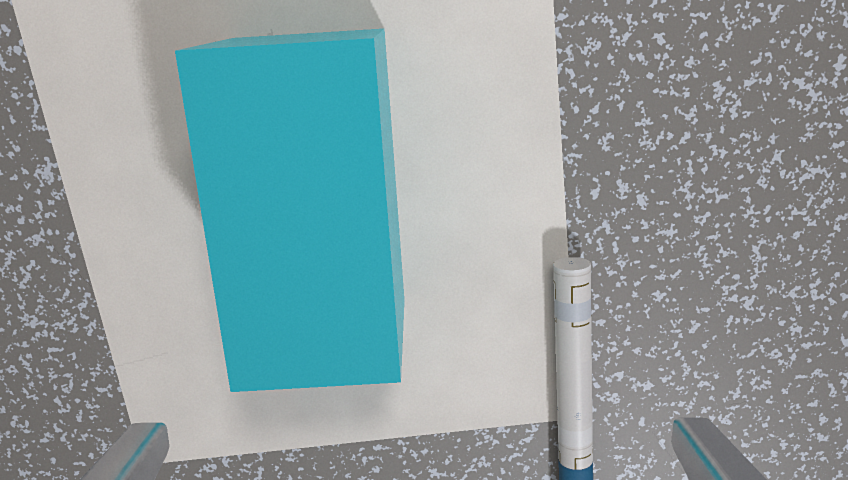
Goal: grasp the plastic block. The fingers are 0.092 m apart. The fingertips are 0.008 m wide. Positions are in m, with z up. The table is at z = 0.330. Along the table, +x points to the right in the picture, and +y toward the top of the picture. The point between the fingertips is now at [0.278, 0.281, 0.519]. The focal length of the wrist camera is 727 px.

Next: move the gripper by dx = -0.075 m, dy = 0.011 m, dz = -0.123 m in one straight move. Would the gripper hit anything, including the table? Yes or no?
Yes

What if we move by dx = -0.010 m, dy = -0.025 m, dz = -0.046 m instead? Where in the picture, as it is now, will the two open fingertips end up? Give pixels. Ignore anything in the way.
[199, 420] and [563, 417]
